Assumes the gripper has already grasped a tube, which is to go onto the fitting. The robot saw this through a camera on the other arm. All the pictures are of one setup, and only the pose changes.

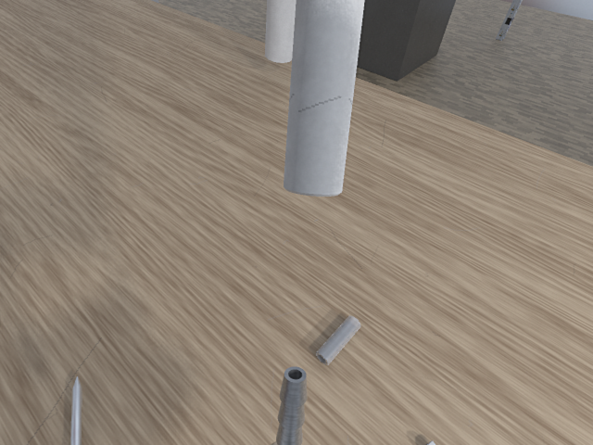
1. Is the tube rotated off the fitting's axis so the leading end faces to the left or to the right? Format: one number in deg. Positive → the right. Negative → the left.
0

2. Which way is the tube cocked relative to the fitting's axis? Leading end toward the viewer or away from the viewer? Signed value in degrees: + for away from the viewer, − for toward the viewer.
0

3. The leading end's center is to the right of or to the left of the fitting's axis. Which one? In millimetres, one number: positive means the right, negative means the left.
0.0

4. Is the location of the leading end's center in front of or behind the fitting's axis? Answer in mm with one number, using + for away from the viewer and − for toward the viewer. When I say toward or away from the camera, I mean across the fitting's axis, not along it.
0.0

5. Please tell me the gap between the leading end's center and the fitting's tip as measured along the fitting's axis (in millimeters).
26.7 mm

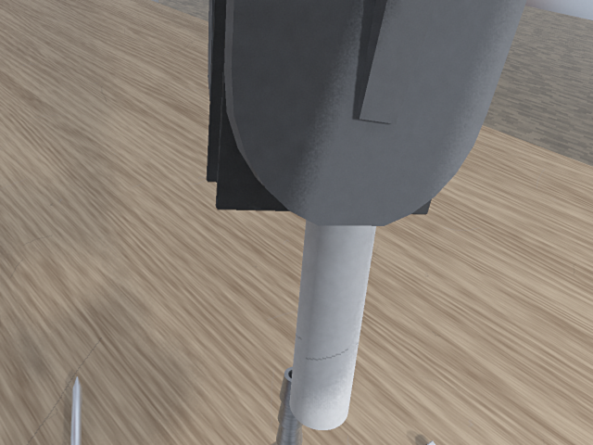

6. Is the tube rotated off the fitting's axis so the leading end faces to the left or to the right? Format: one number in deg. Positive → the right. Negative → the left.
0

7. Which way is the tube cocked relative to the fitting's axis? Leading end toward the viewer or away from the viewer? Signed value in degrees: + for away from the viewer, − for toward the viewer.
0

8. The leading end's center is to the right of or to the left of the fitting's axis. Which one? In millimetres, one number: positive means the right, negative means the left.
3.5

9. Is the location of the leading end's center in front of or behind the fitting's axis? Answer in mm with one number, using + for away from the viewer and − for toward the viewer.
-6.6

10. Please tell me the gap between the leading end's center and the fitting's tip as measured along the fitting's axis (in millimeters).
1.5 mm

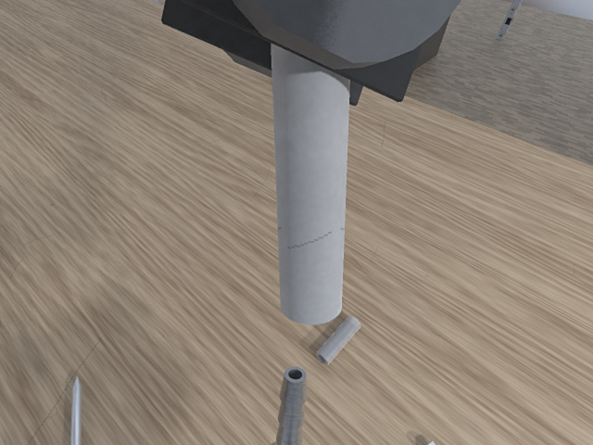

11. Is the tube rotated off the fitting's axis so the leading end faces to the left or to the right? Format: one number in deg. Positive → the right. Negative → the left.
5

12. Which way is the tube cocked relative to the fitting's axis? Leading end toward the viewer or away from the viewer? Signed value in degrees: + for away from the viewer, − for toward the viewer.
4

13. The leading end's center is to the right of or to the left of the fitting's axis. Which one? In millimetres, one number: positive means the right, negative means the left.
1.2

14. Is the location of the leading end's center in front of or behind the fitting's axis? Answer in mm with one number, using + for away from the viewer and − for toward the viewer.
-5.1

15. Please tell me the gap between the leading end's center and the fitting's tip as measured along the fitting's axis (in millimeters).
13.9 mm
